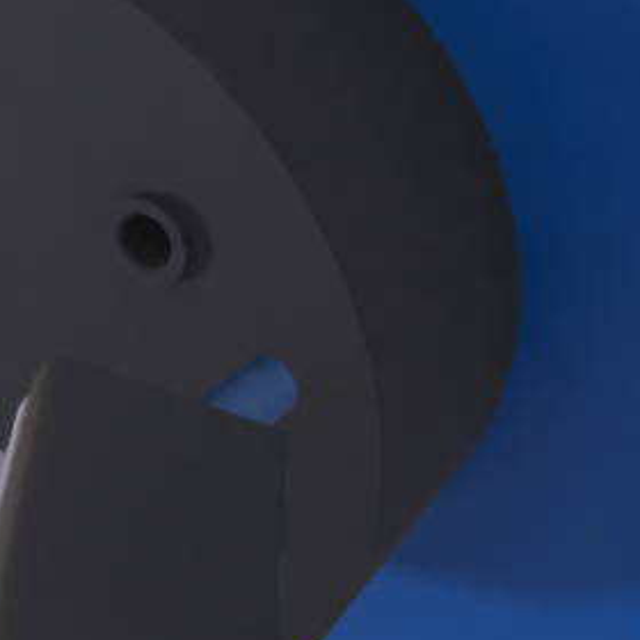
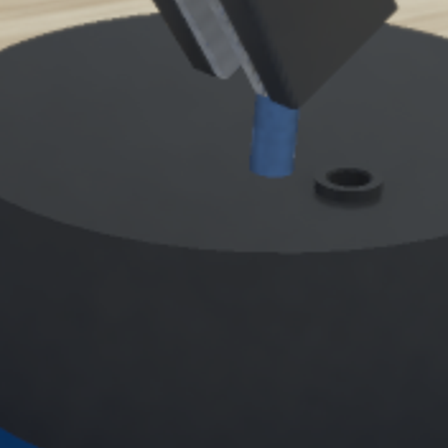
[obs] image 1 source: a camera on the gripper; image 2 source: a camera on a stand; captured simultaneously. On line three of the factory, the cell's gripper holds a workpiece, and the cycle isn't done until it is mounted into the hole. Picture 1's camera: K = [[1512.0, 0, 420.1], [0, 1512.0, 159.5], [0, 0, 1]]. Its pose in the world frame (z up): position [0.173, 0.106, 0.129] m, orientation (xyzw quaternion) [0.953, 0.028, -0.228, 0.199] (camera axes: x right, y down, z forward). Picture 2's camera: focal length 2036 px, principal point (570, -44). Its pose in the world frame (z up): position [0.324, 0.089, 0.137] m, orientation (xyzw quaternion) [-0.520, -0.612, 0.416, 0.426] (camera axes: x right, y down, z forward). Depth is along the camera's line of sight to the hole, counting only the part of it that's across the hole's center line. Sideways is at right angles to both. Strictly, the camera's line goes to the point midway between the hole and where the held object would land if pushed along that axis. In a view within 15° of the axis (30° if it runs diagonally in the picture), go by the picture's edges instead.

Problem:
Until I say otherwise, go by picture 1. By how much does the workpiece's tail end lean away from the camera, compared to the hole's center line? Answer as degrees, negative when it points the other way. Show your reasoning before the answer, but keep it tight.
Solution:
If it were straight, the workpiece would be seen about 45° from end-on
It's seen about 47° from end-on
Its tail end leans 47 - 45 = 2° away from the camera, so its tip points toward the camera
=> 2
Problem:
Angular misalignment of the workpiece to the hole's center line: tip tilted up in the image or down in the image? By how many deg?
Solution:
4° down
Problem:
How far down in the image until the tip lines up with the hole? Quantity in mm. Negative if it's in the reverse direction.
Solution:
-15.4
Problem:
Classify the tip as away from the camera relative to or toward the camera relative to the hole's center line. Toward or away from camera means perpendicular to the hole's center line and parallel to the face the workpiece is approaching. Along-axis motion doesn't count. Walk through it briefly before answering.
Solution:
Picture 1: tip at (270, 384), hole at (144, 243)
Picture 2: tip at (271, 169), hole at (349, 177)
Let g be the gap along the axis, d the offset away from picture 1's camera, and s the offset downward in picture 1
s ≈ 15.4 mm
In picture 1 it looks -1.7 mm out along the axis: 0.71 g + 0.7 d - 0.06 s = -1.7
In picture 2 it looks 0.5 mm out along the axis: 0.92 g + 0.34 d - 0.21 s = 0.5
Solving: g = 7.1 mm, d = -8.4 mm
=> toward
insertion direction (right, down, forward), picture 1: [0.44, -0.37, 0.82]
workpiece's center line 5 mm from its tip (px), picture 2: (275, 127)
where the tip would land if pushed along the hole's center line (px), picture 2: (268, 226)
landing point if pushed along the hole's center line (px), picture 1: (315, 342)
